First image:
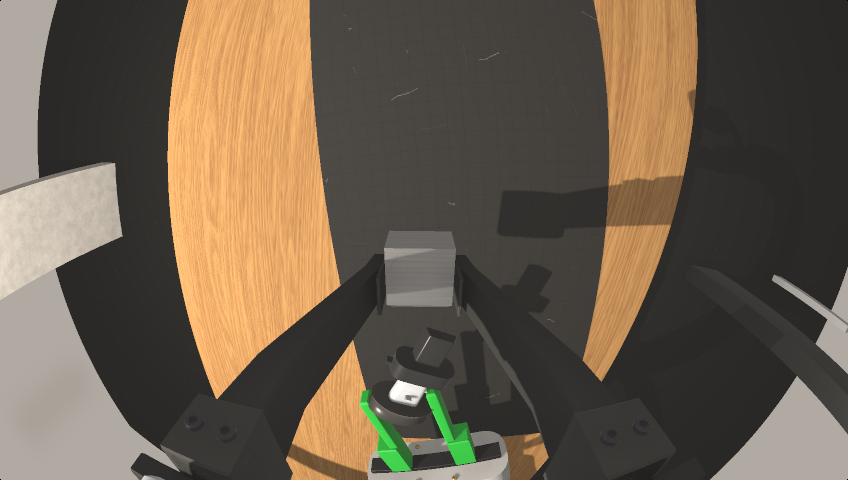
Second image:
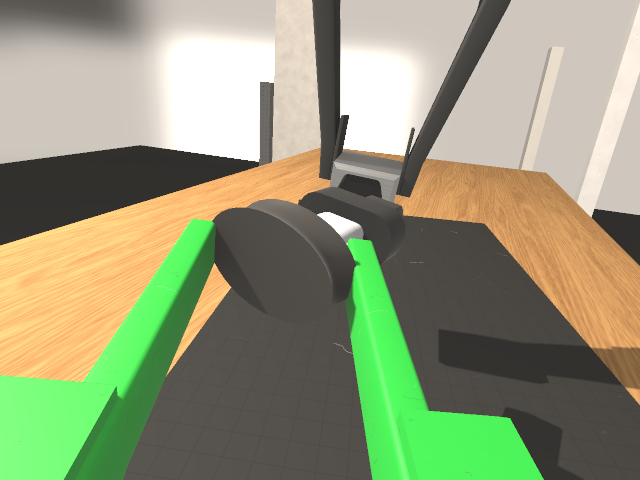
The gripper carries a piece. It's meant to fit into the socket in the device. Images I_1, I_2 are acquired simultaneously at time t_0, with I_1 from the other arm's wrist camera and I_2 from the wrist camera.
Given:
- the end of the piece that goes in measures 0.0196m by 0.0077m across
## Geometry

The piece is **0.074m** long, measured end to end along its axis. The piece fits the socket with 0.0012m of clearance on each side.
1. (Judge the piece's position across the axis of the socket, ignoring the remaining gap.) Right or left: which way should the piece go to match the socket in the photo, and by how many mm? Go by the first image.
Left, 13.7 mm

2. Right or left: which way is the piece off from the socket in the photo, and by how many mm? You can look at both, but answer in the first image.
Right, 13.7 mm

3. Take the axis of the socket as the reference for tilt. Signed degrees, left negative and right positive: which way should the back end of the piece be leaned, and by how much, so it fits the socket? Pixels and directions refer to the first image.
+22°
